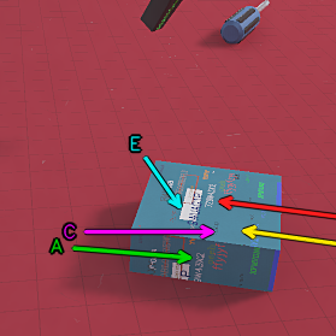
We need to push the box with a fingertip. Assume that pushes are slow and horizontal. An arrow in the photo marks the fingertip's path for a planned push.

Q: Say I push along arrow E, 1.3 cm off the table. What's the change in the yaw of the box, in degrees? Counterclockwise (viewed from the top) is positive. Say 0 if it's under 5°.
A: 23
